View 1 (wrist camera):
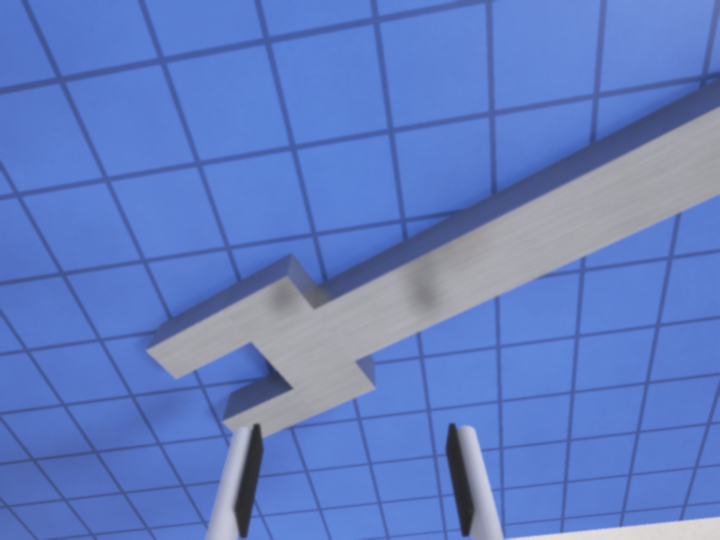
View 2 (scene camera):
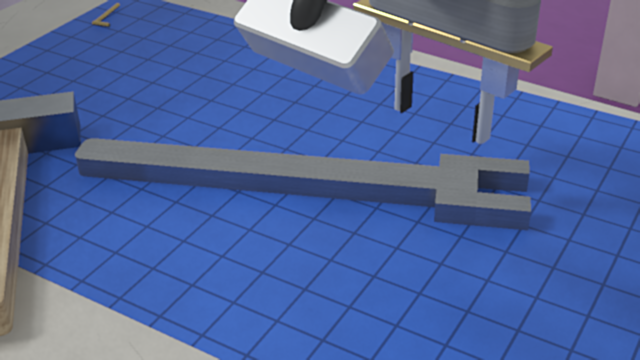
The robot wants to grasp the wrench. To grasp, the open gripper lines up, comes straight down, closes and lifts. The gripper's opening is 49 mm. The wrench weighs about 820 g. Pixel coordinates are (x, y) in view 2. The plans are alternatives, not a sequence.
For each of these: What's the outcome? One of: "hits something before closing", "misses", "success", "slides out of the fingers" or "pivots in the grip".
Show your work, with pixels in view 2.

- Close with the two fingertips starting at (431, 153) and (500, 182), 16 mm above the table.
Way in: clear.
Between the pads: nothing. They close 2 mm short of it.
Answer: misses

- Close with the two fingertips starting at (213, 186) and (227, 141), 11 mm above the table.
Way in: clear.
The fingers overlap it by 3 mm from their tips.
Width at the pads: 23 mm
Once gripped, the pads press on it about 5° from head-on.
Weight: about 820 g
Center of mass: (317, 176), 61 mm horizontally from the middle of where it's gripped
That's more twist than the pads can resist.
Answer: pivots in the grip

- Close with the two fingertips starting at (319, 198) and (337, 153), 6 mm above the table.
Way in: clear.
The fingers overlap it by 8 mm from their tips.
Width at the pads: 23 mm
Once gripped, the pads press on it head-on.
Weight: about 820 g
Center of mass: (317, 176), 7 mm horizontally from the middle of where it's gripped
The pads can hold that.
Answer: success
